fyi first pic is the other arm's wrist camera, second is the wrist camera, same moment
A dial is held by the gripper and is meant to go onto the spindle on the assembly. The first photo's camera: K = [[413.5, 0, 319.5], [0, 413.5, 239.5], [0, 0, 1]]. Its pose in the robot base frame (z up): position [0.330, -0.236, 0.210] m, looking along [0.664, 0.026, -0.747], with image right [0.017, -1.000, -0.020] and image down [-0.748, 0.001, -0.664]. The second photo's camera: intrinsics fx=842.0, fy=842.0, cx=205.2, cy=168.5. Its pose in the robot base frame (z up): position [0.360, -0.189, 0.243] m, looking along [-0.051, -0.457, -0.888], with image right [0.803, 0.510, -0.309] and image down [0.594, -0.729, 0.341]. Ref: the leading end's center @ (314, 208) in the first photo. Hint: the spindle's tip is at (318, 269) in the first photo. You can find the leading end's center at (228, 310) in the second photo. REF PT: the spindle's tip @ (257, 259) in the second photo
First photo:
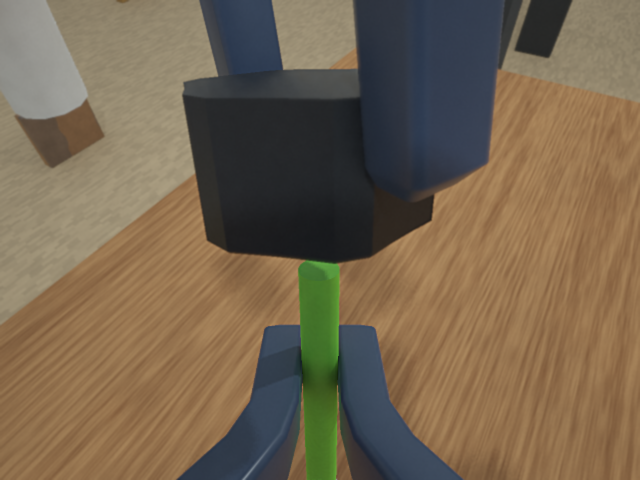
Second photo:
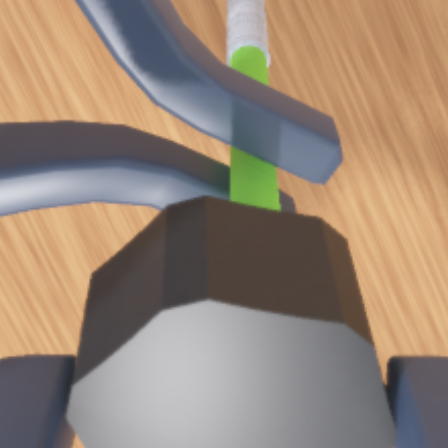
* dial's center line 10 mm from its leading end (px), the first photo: (311, 121)
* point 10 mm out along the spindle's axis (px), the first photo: (318, 202)
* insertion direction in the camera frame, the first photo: [0.01, 0.88, 0.48]
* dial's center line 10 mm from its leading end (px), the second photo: (232, 389)
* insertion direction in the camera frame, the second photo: [0.02, -0.52, 0.85]
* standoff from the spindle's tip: 11 mm
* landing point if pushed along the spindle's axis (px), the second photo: (228, 241)
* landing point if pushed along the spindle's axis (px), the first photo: (315, 285)
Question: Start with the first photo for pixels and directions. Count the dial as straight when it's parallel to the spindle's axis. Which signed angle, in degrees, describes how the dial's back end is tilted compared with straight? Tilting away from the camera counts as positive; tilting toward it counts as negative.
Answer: +2°
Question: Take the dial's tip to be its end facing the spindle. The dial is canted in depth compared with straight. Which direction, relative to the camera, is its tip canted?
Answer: Toward the camera
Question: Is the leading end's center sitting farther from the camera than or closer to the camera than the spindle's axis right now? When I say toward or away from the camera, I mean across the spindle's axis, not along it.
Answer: closer
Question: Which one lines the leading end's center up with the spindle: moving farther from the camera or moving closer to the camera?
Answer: farther
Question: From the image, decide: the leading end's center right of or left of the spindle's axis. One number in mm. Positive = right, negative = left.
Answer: 0
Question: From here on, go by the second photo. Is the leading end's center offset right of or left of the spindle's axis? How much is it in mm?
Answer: 3 mm left
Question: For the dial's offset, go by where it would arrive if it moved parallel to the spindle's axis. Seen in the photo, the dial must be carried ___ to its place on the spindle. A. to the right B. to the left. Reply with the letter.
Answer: A
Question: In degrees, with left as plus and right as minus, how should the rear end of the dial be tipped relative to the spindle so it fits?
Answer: +2°
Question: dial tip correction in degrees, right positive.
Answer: 2
